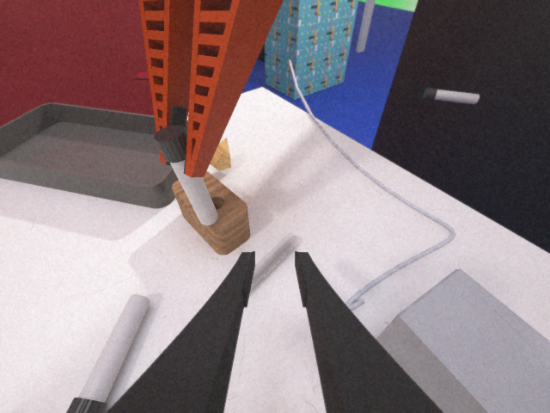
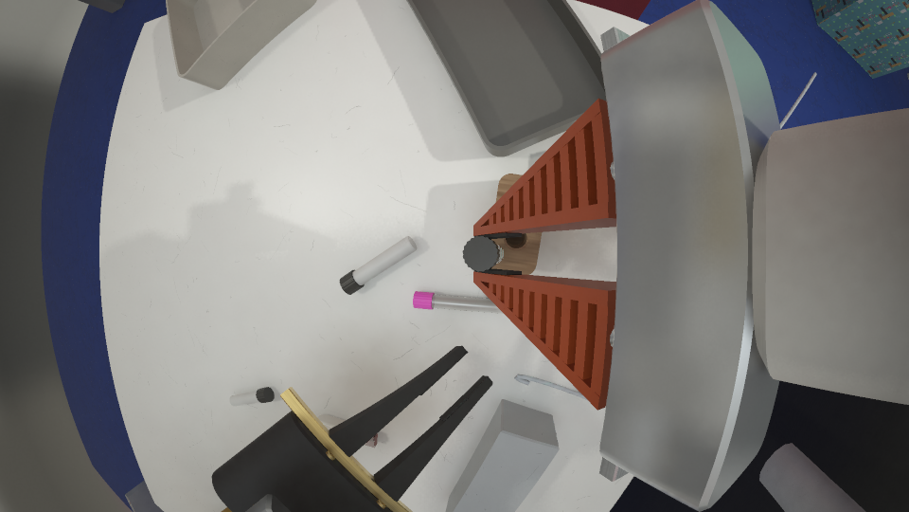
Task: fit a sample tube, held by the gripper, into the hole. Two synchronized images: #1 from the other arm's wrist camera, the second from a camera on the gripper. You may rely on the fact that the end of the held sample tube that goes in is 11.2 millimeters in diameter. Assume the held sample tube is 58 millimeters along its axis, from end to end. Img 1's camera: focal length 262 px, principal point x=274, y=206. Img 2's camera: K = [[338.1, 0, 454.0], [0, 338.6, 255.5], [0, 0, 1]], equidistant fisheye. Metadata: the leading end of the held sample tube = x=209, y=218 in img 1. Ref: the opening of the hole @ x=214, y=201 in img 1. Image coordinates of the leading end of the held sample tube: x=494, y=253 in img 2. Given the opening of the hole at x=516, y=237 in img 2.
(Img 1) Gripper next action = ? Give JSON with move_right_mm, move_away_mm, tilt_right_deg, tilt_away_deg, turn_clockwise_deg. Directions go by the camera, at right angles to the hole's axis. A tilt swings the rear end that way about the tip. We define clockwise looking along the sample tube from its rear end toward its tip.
{"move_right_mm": 5.7, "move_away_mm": 14.1, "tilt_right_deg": 7, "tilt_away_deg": -3, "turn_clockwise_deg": 0}
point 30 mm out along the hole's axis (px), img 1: x=205, y=164
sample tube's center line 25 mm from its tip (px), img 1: x=195, y=188
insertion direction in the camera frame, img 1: [0.00, 0.68, 0.73]
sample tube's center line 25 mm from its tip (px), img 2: x=489, y=253
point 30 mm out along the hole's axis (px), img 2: x=518, y=242
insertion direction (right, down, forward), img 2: [0.15, -0.12, 0.98]
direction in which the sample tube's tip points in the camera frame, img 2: [0.21, -0.01, 0.98]
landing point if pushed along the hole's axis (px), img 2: x=494, y=253
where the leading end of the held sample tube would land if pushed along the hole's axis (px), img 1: x=209, y=219
